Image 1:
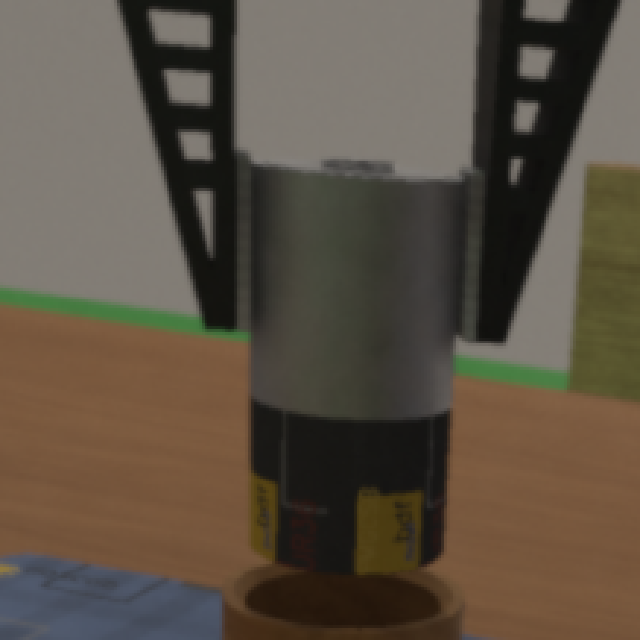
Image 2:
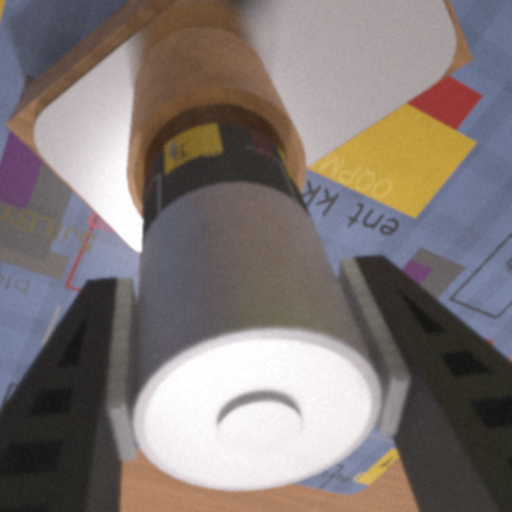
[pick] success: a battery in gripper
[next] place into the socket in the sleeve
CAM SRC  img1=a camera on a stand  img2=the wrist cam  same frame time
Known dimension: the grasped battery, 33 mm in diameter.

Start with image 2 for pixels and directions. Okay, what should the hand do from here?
It's lined up and straight, so guide it straight in.
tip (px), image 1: (347, 546)
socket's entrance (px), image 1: (344, 590)
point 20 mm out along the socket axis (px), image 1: (347, 477)
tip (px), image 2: (218, 195)
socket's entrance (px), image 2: (217, 178)
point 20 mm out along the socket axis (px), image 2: (225, 224)
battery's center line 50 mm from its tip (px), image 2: (247, 361)
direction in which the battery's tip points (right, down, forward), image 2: [-0.08, -0.61, 0.79]
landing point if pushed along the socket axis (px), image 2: (215, 178)
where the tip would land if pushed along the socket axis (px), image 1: (346, 590)
